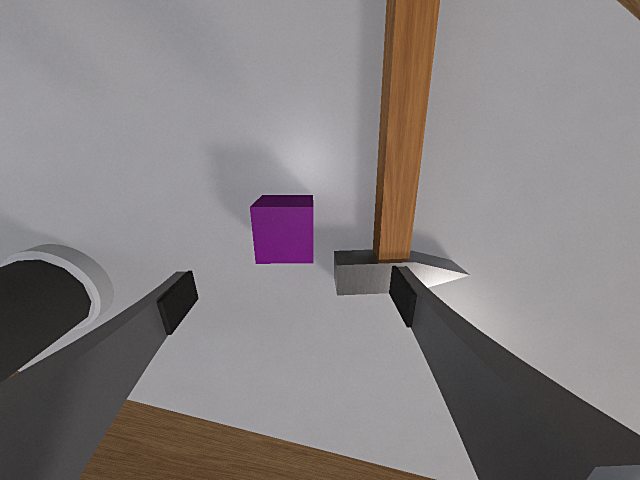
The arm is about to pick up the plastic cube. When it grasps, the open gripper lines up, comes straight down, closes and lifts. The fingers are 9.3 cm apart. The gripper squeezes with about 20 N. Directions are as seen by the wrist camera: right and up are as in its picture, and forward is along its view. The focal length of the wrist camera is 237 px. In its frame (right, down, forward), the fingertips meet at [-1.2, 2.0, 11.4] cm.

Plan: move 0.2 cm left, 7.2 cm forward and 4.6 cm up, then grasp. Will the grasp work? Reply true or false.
true
